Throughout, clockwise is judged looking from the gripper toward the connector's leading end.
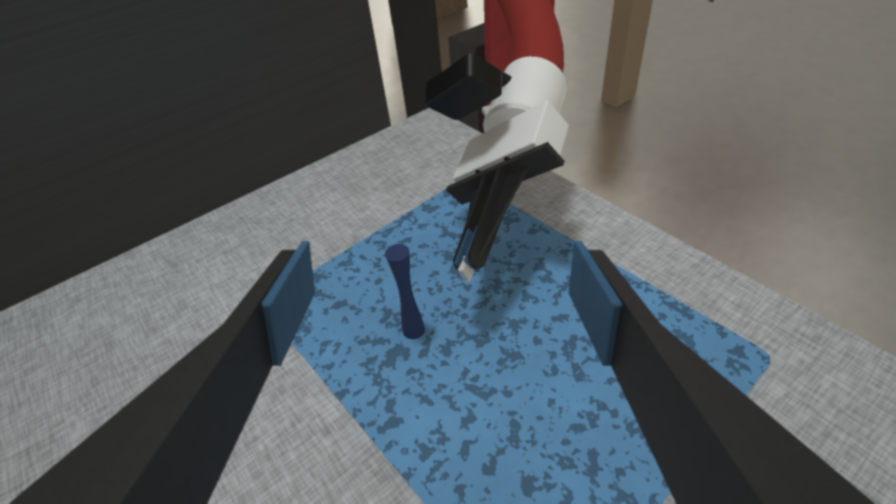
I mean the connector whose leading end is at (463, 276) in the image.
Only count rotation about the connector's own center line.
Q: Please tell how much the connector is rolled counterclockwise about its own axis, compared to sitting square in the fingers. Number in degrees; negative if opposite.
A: 16
